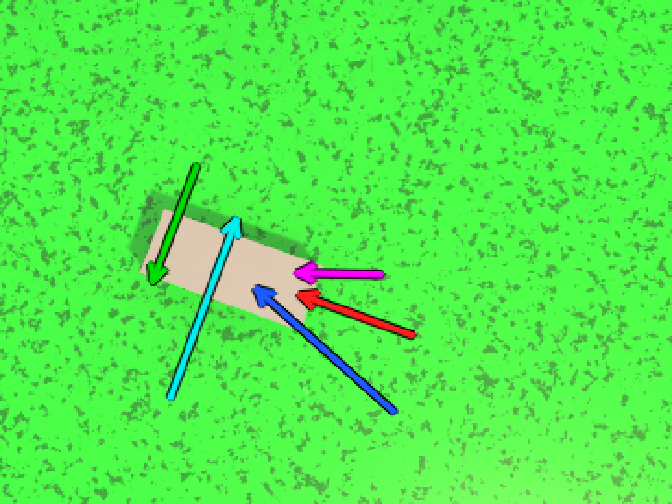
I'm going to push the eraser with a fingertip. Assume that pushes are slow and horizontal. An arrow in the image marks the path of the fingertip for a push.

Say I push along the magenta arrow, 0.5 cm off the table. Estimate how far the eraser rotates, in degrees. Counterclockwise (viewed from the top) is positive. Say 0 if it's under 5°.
0
